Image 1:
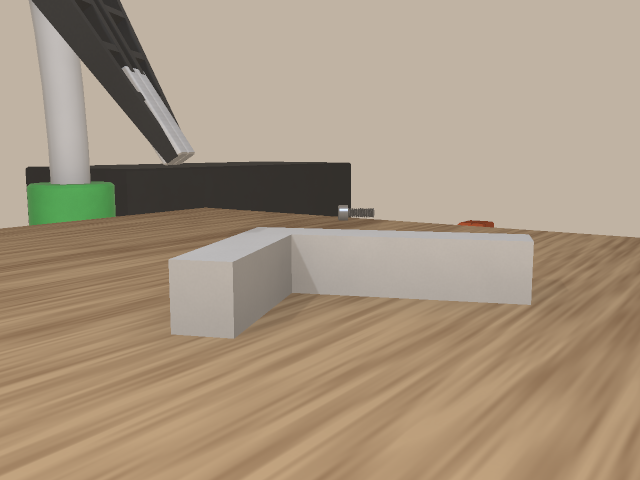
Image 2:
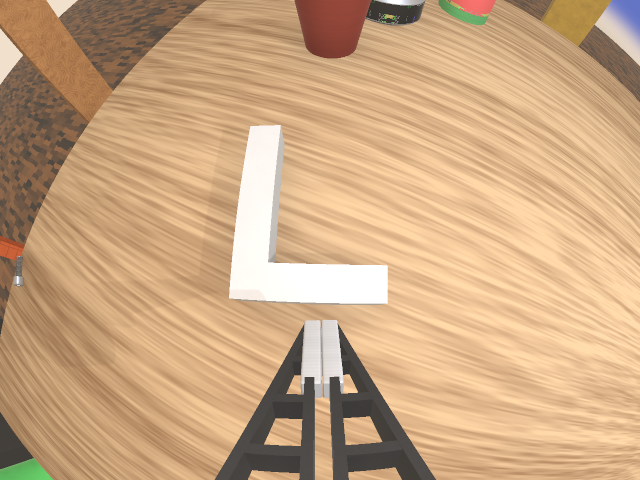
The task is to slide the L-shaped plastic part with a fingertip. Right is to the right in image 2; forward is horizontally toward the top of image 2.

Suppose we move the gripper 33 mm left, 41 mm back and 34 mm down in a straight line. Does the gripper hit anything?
No.
